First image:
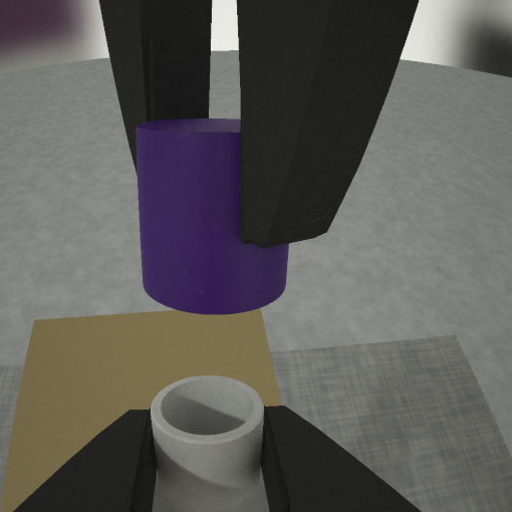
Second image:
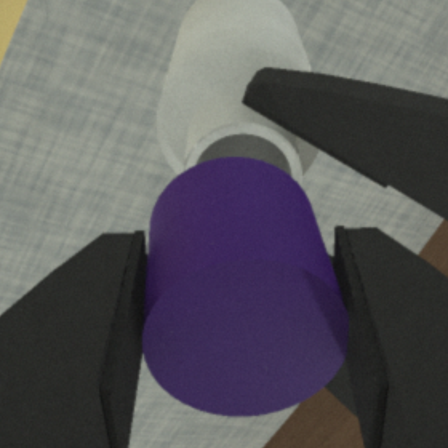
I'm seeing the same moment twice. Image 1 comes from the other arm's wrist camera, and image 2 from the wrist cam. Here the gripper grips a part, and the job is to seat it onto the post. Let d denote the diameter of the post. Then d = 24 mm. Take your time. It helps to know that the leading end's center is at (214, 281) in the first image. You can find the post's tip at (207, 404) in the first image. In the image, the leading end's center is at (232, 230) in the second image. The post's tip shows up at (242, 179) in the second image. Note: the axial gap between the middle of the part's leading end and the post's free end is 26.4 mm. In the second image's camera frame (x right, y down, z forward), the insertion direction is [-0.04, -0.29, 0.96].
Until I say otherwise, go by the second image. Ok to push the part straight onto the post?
No. Tilt the part's back end 4° to the left, pivoting on its leading end. Shift the part 2 mm to the right and 4 mm away from the viewer. Then slide it straight on.
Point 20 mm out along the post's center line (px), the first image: (204, 319)
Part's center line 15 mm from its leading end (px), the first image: (215, 205)
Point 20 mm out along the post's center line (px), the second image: (244, 229)
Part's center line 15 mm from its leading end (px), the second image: (239, 282)
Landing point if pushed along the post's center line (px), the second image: (232, 163)
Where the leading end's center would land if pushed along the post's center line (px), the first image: (215, 394)
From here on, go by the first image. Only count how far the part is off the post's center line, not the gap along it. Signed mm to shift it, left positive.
2 mm
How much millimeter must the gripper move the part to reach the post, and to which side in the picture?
2 mm to the left
